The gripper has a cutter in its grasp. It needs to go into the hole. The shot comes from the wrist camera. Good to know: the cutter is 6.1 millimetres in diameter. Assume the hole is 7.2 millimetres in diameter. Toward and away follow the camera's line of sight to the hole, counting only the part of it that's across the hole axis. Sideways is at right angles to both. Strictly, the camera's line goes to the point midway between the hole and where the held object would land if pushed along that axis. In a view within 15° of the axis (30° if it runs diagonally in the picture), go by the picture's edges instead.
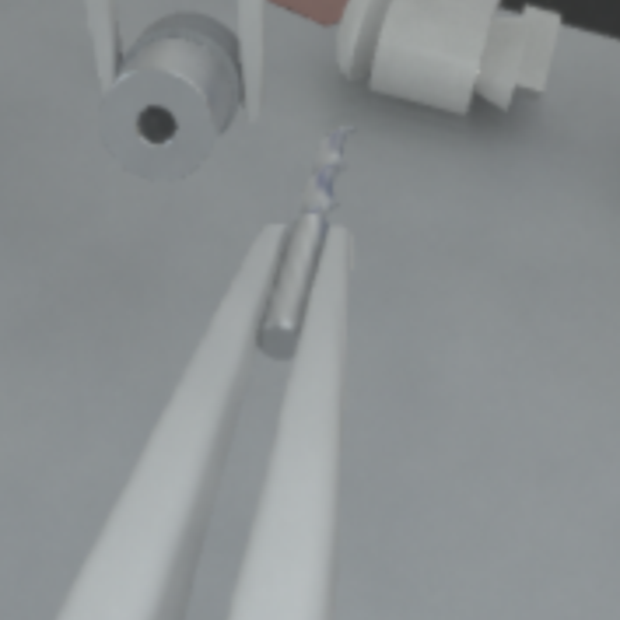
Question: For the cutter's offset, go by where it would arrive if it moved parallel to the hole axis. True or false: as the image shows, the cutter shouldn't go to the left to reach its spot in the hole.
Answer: False
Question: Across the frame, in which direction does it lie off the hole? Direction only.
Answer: right
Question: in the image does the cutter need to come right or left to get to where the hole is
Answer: left
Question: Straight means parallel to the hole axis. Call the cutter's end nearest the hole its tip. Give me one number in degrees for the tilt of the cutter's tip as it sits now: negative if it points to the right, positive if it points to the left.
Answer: -2°
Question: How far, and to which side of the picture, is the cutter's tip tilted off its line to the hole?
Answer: 2° to the right
